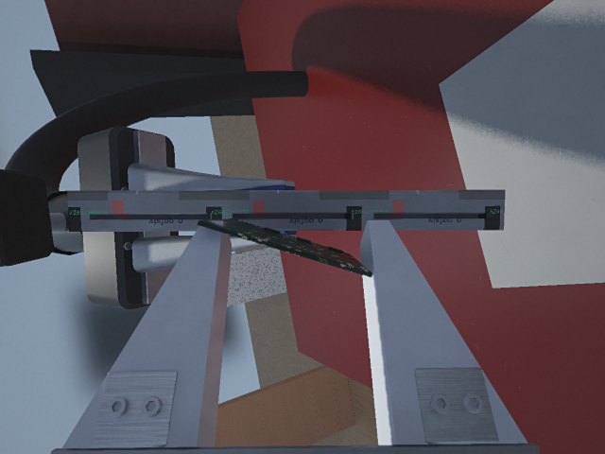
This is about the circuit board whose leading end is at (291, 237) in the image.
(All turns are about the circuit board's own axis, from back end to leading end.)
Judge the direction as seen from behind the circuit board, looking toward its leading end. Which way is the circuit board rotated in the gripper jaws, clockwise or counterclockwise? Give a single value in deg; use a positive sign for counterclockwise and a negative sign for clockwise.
-17
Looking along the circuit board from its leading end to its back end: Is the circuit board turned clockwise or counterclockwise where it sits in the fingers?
Counterclockwise
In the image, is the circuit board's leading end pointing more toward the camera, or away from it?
Away
